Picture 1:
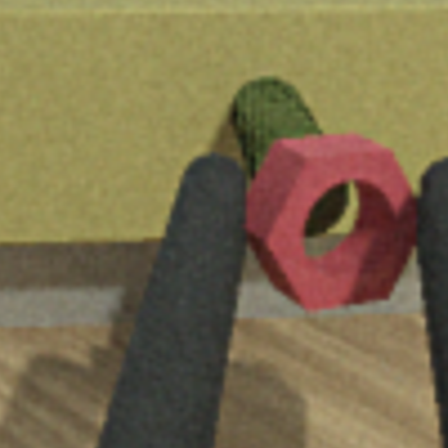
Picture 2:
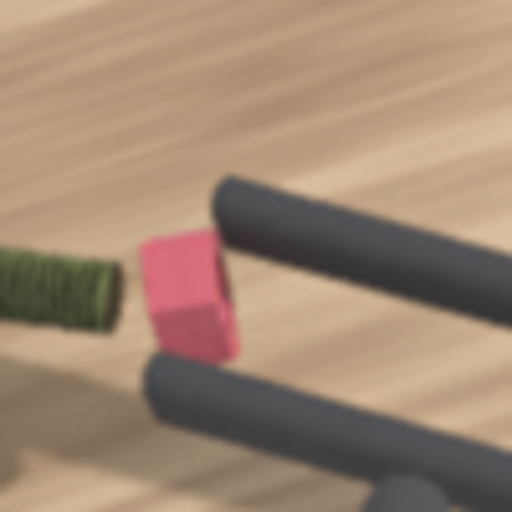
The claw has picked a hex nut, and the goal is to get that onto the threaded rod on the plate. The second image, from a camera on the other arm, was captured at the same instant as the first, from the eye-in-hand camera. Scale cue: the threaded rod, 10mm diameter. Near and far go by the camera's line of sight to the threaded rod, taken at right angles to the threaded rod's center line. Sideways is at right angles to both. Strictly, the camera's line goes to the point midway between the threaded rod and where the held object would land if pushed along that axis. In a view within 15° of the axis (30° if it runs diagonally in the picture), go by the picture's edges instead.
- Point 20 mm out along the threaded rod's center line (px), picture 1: [333, 252]
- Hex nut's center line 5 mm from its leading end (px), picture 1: [334, 222]
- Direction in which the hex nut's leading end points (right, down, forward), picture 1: [-0.44, -0.24, 0.86]
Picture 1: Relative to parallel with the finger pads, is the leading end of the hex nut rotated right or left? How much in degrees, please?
Left, 27°
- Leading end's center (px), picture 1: [313, 210]
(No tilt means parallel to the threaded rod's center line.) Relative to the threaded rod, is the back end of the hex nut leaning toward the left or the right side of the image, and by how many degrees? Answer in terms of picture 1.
Toward the right side, 17 degrees
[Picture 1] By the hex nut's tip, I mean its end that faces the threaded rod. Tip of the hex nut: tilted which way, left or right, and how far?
17° to the left
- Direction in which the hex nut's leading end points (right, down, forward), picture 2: [-0.99, 0.17, -0.02]
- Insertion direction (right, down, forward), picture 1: [-0.14, -0.28, 0.95]
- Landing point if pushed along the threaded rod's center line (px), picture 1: [306, 196]
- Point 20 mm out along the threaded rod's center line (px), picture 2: [274, 320]
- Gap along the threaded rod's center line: 5.3 mm
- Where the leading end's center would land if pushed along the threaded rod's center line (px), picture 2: [114, 299]
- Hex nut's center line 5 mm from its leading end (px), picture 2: [196, 298]
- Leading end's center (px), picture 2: [156, 305]
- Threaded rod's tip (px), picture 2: [114, 299]
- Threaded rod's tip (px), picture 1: [306, 195]
